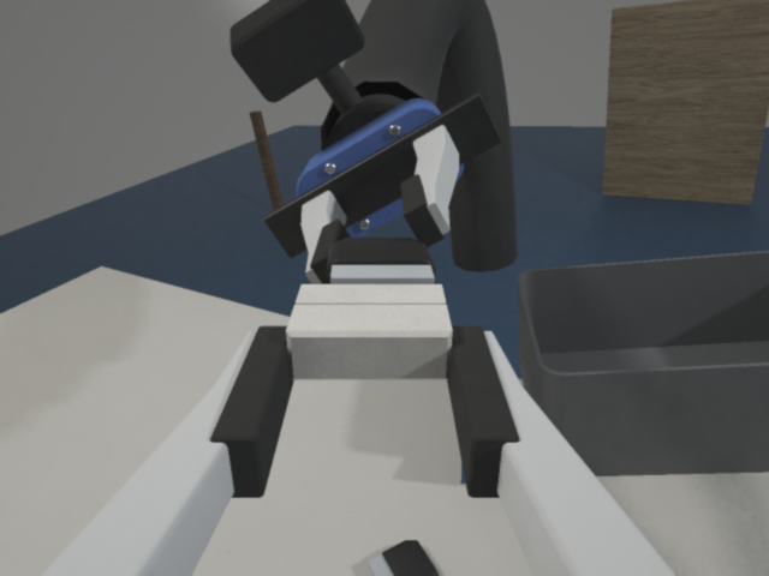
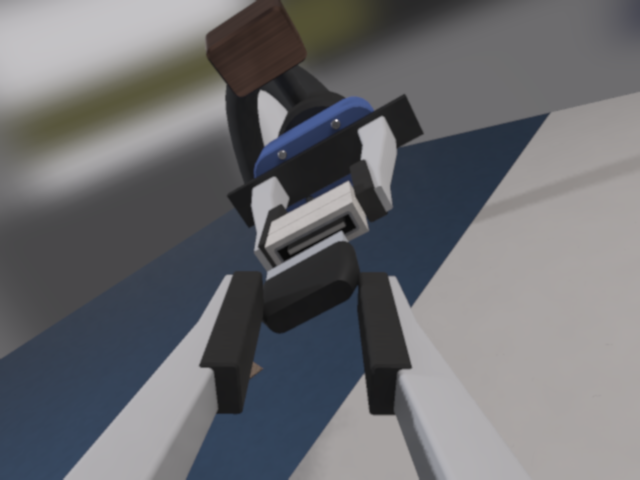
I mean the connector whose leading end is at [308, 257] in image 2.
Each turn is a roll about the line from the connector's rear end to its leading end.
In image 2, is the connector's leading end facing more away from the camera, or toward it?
away
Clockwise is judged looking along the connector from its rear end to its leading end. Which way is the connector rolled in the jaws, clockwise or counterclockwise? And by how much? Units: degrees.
counterclockwise, 31°
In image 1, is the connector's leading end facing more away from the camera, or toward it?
toward
